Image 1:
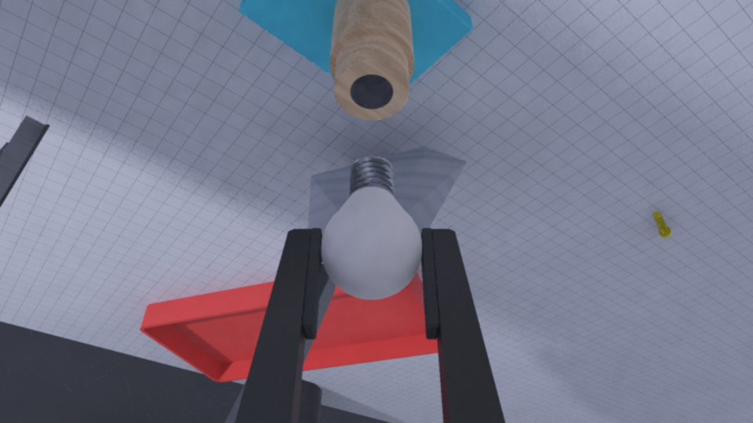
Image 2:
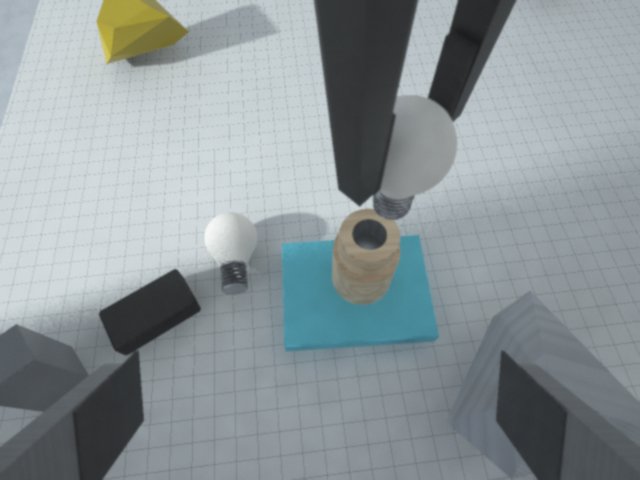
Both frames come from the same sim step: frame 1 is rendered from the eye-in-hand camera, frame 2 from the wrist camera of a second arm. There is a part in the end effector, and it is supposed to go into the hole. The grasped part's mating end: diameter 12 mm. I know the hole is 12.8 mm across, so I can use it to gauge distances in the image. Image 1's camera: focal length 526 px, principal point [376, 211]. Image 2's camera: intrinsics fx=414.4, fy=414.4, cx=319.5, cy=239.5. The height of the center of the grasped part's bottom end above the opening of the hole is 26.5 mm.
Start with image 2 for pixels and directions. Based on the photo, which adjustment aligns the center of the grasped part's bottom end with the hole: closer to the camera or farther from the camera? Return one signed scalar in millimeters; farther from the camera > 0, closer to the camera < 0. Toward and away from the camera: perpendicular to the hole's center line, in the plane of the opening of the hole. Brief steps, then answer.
Image 2: leading end at [391, 204], hole at [369, 234]
Image 1: leading end at [371, 169], hole at [371, 92]
Let g be the gap along the axis, d the offset away from image 2's camera, and s the offset to the right in image 2
s ≈ 4.7 mm
In image 2 it looks 10.2 mm out along the axis: 0.47 g + 0.88 d - 0.03 s = 10.2
In image 1 it looks 20.5 mm out along the axis: 0.61 g - 0.4 d + 0.68 s = 20.5
Solving: g = 26.7 mm, d = -2.5 mm
Final answer: 2.5
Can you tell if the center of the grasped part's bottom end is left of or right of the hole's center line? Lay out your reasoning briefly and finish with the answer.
Leading end at [391, 204], hole at [369, 234]
Gap along the axis ≈ 26.5 mm
Pushed straight in, it lands at [380, 243]
Its miss has a component of 13.0 px right
Scale that way ≈ 2.78 px/mm
Offset = 13.0 / 2.78 = 4.7 mm
Final answer: right
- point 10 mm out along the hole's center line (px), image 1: [371, 114]
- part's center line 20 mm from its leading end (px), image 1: [371, 227]
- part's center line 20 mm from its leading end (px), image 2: [401, 163]
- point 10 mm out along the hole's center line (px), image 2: [372, 220]
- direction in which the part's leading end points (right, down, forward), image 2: [0.02, 0.46, 0.89]
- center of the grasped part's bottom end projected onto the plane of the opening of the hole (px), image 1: [372, 106]
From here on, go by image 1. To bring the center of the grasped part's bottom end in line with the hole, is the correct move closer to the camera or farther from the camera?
closer
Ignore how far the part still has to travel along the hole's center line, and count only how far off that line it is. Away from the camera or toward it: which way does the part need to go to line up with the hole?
toward
